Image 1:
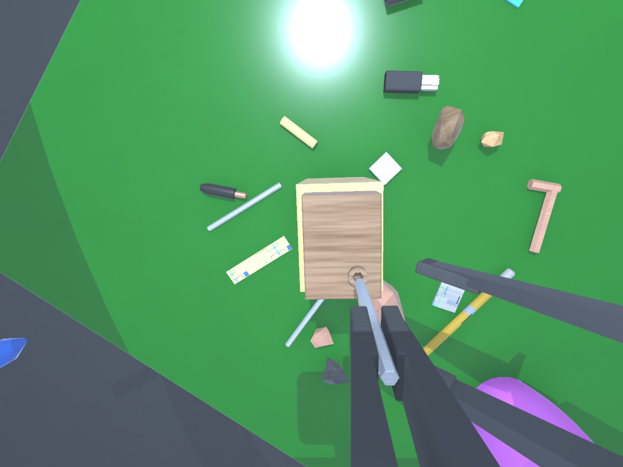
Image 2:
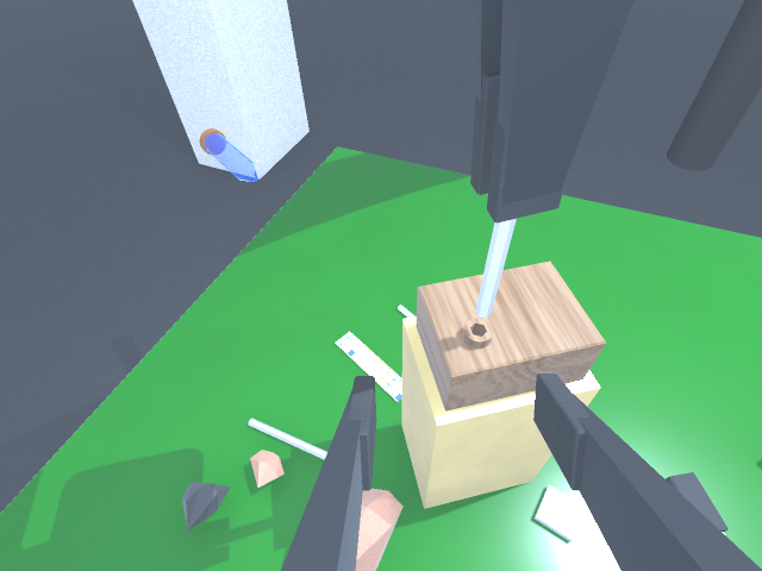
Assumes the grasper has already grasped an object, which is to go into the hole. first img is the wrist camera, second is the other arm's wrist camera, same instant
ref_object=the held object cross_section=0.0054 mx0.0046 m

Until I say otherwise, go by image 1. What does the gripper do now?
It's lined up and straight, so slide it straight in.
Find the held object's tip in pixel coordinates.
(359,282)
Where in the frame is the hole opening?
(358,277)
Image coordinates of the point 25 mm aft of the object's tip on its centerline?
(365,300)
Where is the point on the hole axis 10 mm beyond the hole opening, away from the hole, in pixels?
(359,283)
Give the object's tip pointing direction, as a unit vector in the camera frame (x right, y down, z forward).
[0.03, -0.19, 0.98]
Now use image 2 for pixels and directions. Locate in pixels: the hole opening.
(478,329)
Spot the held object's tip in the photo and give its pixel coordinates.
(483,313)
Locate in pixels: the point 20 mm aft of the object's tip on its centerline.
(492,274)
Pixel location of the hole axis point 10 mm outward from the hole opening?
(482,313)
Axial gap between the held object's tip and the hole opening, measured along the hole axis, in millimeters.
9.9 mm
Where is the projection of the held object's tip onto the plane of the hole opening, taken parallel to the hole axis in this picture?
(479,329)
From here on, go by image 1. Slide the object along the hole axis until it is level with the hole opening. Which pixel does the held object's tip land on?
(358,276)
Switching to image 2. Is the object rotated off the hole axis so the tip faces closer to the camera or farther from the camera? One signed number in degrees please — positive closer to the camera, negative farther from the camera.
-1
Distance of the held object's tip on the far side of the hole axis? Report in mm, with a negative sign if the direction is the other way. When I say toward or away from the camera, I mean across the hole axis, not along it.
+0.1
